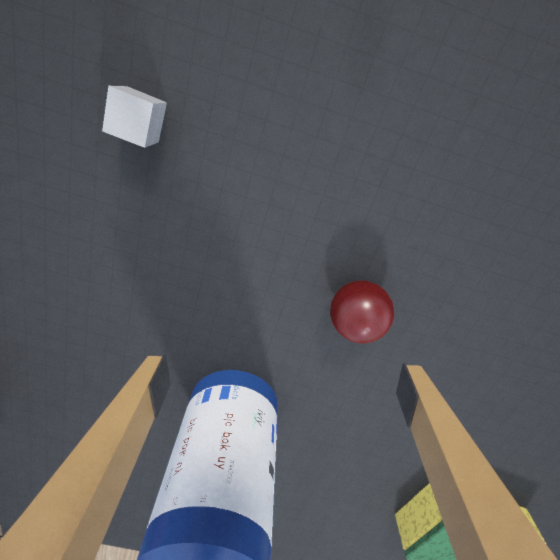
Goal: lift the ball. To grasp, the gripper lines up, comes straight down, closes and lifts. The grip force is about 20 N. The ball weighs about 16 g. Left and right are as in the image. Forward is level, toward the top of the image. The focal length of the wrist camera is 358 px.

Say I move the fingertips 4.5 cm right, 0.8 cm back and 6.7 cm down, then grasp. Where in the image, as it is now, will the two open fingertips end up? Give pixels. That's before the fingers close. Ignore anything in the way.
(283, 302) and (445, 307)

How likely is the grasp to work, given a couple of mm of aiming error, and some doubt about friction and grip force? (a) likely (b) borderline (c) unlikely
a

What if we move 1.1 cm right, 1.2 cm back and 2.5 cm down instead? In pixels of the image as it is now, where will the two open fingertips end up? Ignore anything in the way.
(210, 353) and (404, 360)

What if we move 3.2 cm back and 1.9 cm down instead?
(190, 392) and (378, 399)

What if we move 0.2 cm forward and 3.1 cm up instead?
(138, 428) and (425, 440)

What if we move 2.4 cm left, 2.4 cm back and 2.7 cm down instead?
(145, 366) and (330, 373)

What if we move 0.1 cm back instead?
(168, 370) and (398, 379)

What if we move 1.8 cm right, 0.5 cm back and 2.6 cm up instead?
(198, 431) and (468, 442)

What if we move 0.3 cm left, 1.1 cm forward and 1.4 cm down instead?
(168, 326) and (387, 333)

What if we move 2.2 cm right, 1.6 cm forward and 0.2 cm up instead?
(219, 341) and (467, 350)
